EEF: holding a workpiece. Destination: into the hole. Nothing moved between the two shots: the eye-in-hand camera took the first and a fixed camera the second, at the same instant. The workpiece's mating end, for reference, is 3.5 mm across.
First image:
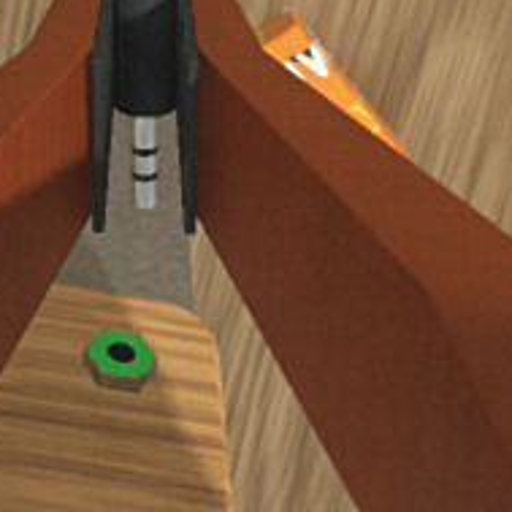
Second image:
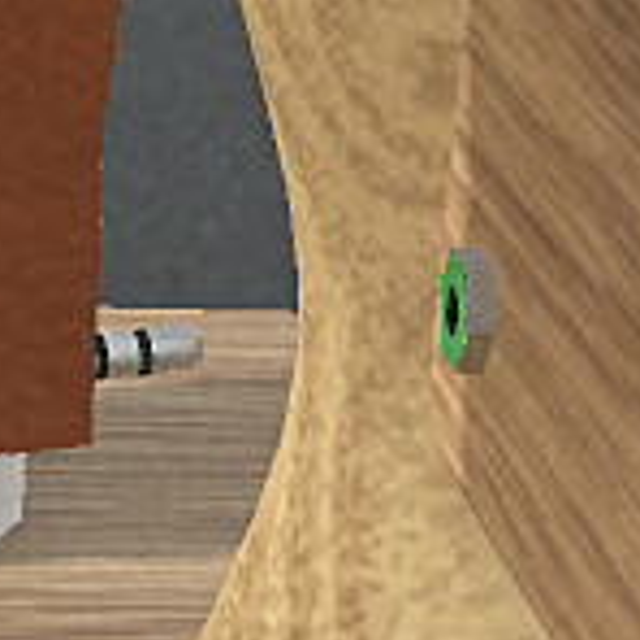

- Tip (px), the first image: (144, 205)
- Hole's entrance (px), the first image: (121, 352)
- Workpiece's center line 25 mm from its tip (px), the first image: (145, 22)
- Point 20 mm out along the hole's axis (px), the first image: (144, 218)
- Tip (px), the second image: (197, 347)
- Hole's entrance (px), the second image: (452, 311)
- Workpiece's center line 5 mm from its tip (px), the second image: (135, 353)
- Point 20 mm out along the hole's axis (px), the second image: (200, 310)
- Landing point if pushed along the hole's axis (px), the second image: (449, 347)
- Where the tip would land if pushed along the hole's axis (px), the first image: (121, 337)

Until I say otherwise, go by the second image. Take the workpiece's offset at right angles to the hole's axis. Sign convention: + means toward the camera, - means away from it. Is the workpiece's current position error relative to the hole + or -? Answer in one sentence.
The error is -.

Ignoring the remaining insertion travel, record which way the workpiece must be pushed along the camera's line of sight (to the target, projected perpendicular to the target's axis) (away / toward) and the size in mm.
Toward, 1.0 mm

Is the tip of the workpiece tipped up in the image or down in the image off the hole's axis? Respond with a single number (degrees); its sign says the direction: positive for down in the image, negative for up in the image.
-5

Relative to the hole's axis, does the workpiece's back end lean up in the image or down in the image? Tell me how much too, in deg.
Down, 5 degrees

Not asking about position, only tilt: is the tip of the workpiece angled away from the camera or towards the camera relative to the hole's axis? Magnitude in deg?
Away, 7 degrees

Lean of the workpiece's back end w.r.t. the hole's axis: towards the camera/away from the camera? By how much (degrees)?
Towards, 7 degrees
